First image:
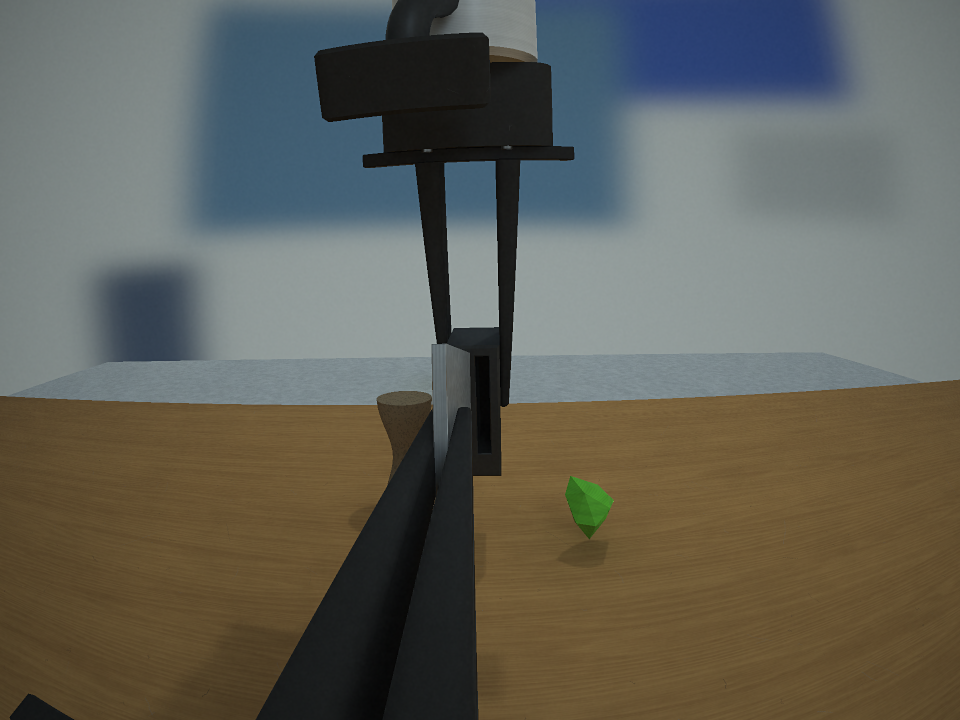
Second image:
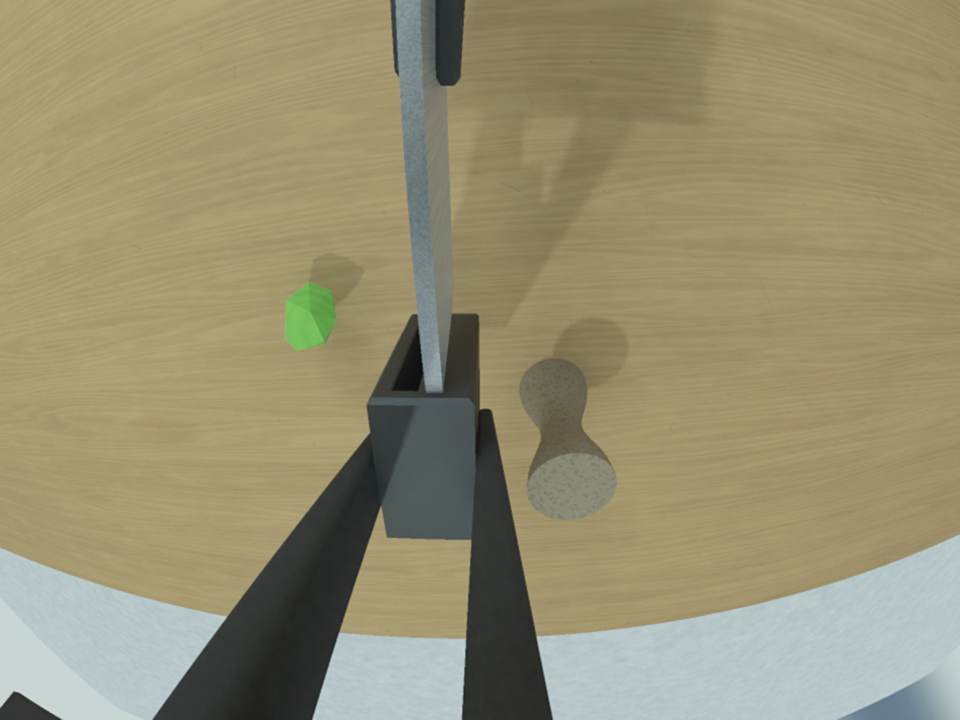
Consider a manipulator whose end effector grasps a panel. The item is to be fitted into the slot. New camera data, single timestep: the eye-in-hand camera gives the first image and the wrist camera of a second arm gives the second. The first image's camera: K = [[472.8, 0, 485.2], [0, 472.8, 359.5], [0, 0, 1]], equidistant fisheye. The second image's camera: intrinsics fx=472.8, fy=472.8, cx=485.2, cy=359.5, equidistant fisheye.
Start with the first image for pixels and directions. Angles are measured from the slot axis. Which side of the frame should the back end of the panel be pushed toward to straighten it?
Right
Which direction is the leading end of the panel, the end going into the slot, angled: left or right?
right
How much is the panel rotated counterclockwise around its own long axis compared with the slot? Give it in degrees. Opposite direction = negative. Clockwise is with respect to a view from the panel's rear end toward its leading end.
0
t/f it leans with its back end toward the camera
true
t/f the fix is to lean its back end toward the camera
false
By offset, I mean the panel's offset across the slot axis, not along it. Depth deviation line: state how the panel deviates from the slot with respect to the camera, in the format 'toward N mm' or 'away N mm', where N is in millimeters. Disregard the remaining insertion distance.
toward 3 mm
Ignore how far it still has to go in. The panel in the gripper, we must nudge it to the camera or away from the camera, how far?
Away from the camera, 3 mm.
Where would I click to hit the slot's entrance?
[483, 406]
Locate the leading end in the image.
[466, 404]
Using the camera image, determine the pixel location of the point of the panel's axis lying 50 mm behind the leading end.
[456, 416]
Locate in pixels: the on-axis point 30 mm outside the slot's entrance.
[481, 433]
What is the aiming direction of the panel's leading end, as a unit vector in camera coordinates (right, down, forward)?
[0.03, 0.01, 1.00]
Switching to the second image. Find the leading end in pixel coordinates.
[442, 334]
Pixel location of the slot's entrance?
[418, 351]
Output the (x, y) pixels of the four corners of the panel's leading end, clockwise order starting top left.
[441, 290], [454, 290], [443, 393], [426, 393]
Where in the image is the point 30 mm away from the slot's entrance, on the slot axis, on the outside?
[412, 241]
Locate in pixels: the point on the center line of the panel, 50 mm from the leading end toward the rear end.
[430, 139]
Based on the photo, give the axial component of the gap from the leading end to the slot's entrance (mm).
6 mm
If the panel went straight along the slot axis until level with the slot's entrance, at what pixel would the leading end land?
[443, 356]
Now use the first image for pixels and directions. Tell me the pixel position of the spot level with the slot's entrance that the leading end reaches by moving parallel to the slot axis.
[467, 399]
